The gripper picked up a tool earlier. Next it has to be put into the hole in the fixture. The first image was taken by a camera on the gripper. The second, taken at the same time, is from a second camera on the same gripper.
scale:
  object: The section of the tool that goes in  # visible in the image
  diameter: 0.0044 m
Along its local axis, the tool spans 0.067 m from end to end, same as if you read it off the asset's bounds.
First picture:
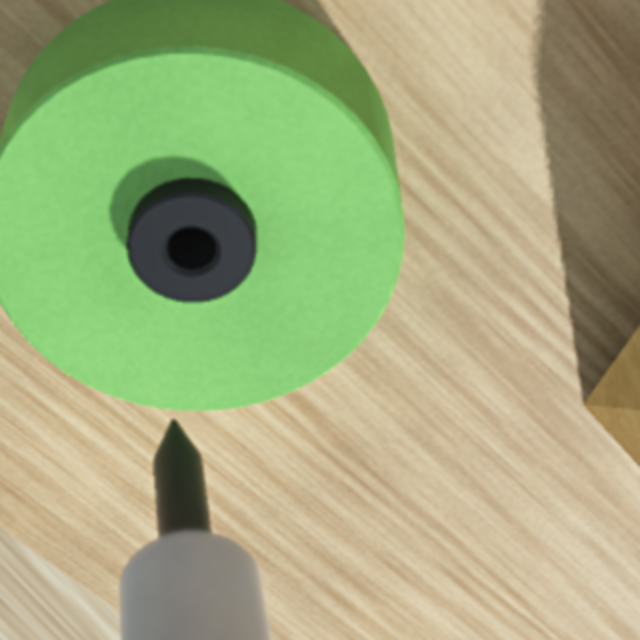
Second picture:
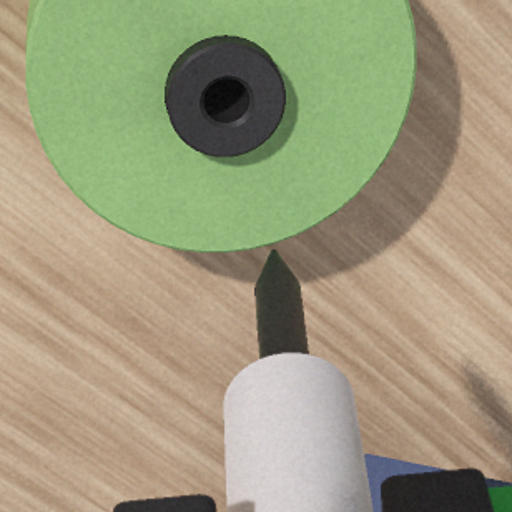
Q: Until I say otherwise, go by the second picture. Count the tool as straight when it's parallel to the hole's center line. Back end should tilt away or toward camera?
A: toward
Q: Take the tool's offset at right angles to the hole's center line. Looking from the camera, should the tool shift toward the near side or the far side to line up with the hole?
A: Near side
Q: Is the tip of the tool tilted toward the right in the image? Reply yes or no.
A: yes
